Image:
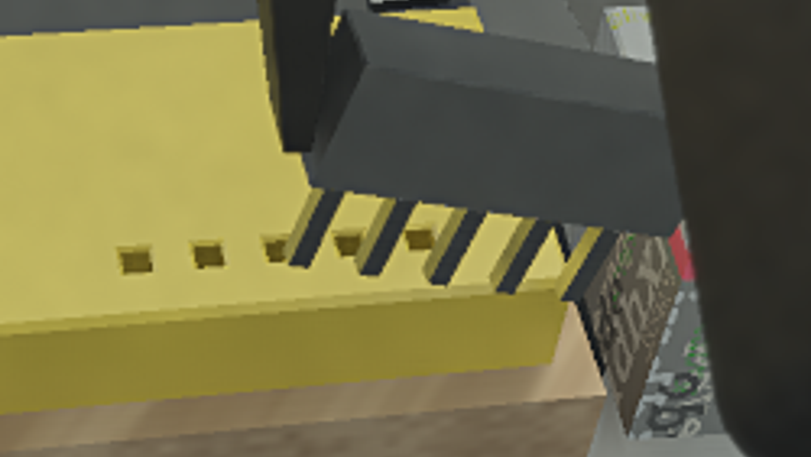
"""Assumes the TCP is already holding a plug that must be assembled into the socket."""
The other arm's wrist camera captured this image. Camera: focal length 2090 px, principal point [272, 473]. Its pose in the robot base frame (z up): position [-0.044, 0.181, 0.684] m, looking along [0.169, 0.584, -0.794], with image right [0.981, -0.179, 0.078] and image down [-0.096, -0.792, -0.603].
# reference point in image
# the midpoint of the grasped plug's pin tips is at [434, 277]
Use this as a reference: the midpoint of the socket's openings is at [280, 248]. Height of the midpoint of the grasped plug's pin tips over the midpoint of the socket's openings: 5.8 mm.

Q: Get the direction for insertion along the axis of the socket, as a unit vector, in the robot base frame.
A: [0.00, 0.00, -1.00]
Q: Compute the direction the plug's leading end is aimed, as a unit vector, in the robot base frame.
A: [-0.27, -0.06, -0.96]
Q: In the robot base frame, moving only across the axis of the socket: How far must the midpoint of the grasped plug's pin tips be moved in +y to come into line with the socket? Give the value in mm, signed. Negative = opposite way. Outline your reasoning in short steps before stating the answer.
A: Move right ≈ -16.9 mm, along [0.95, -0.32, 0.00]
Move away from the camera ≈ 6.2 mm, along [0.32, 0.95, 0.00]
y: -16.9 × -0.32 + 6.2 × 0.95 = 11.3 mm
Answer: +11.3
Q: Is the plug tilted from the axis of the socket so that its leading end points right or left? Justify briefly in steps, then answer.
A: Leading end at [434, 277]
20 mm back along its center line: [512, 133]
If it were straight, that would be at [463, 139]
The difference has a component of 49.0 px right
At about 10.11 px/mm, that's 49.0 / 10.11 = 4.8 mm
Its tail end leans asin(4.8 / 20) = 14° that way, so its leading end points left
Answer: left
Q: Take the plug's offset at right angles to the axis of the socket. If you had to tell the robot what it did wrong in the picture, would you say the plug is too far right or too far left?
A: I'd say it's too far right.
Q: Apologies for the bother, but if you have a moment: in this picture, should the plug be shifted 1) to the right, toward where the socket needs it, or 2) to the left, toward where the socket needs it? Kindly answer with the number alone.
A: 2
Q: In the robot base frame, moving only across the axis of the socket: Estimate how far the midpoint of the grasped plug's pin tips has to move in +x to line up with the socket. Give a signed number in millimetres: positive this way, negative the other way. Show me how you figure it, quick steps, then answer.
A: Move right ≈ -16.9 mm, along [0.95, -0.32, 0.00]
Move away from the camera ≈ 6.2 mm, along [0.32, 0.95, 0.00]
x: -16.9 × 0.95 + 6.2 × 0.32 = -14.1 mm
Answer: -14.1
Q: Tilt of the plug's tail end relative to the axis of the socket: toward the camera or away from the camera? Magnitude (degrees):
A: away, 8°
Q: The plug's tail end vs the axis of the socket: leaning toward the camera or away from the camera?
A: away
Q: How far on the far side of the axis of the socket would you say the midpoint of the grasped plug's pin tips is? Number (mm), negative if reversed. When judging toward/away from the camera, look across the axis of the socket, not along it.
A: -6.2
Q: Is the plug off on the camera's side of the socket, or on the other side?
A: the camera's side
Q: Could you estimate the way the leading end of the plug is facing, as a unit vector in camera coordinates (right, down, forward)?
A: [-0.33, 0.65, 0.68]
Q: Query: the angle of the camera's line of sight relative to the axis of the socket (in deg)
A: 44°
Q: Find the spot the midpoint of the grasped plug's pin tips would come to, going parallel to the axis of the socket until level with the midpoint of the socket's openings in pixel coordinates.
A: [427, 313]
